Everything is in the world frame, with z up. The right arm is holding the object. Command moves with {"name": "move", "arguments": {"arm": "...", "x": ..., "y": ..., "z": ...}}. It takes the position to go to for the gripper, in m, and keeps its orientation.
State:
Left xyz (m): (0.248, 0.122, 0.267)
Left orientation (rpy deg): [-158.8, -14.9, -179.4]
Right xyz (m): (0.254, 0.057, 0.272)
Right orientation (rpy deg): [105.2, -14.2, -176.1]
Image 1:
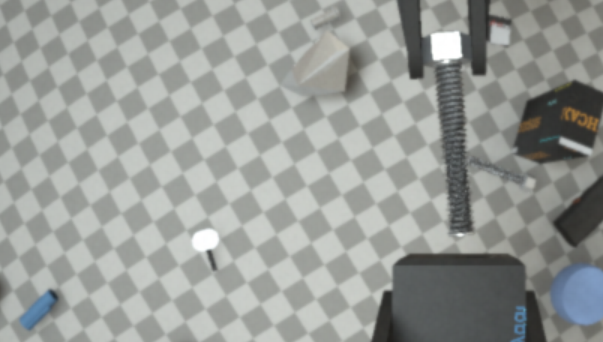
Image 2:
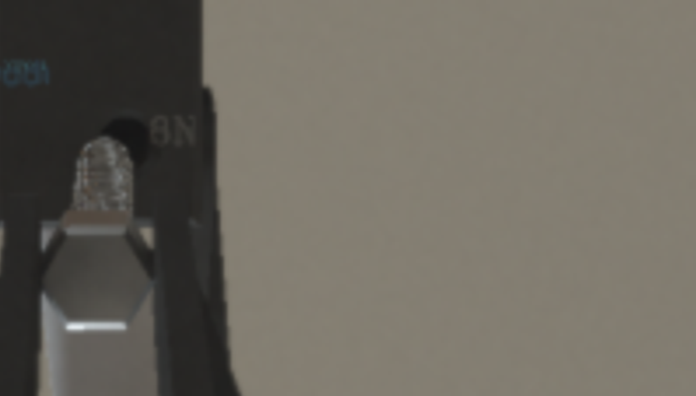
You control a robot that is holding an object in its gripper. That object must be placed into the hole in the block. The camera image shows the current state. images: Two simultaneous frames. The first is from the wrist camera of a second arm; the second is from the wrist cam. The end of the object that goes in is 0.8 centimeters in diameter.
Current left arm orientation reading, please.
[-158.8, -14.9, -179.4]

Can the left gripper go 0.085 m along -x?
{"name": "move", "arguments": {"arm": "left", "x": 0.163, "y": 0.122, "z": 0.267}}
